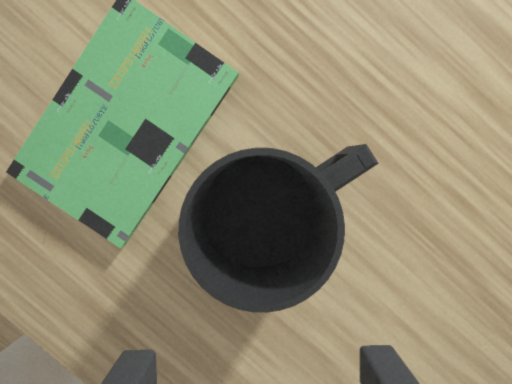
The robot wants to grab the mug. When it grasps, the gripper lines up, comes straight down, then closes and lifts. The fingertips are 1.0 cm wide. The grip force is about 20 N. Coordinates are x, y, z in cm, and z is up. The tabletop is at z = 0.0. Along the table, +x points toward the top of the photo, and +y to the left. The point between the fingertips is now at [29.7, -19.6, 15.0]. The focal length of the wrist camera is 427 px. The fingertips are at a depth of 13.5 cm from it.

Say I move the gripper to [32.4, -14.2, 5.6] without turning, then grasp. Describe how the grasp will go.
It's held firmly, and lifts cleanly.

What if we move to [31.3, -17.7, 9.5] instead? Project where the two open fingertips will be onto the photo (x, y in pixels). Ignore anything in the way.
[142, 273] and [287, 270]
